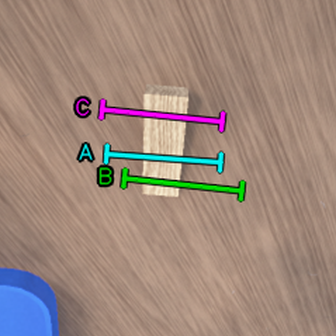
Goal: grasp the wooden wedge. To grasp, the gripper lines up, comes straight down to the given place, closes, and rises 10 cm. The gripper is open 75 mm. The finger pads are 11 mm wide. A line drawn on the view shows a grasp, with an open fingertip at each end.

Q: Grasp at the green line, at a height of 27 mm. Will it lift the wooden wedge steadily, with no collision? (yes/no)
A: no
